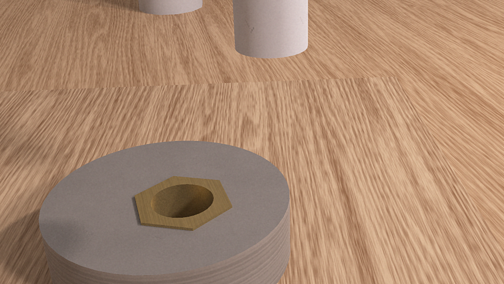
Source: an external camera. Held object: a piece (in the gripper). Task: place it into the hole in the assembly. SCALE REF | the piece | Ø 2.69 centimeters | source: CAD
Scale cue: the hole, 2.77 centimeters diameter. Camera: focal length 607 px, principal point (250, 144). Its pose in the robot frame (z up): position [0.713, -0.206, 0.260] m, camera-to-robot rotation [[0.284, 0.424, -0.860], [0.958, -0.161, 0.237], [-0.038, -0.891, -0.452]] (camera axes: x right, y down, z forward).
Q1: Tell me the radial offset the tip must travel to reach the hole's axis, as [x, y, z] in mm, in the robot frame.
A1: [-22.7, -35.6, 0.0]
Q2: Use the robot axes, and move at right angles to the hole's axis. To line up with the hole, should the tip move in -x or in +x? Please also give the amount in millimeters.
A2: 23 mm -x
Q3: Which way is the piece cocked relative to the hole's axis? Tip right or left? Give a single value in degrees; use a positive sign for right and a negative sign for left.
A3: 0
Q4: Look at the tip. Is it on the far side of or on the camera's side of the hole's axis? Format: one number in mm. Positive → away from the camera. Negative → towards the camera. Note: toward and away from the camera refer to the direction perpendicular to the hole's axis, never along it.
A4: -14
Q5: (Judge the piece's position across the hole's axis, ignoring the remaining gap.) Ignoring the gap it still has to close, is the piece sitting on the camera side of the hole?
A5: Yes
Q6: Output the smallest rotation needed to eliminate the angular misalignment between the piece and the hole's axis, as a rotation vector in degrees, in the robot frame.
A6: [0, 0, 0]
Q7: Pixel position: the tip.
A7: (271, 46)
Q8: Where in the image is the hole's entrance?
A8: (182, 200)
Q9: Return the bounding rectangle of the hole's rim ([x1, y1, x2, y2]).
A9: [150, 184, 213, 217]
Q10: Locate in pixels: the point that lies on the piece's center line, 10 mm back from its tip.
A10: (270, 19)
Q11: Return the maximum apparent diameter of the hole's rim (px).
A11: 63
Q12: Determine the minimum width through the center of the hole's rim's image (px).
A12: 33
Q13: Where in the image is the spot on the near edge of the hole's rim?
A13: (181, 217)
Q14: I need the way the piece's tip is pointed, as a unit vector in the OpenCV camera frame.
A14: [0.04, 0.89, 0.45]
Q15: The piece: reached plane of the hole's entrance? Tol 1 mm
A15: no
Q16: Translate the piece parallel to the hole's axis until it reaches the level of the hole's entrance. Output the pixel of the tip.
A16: (275, 211)
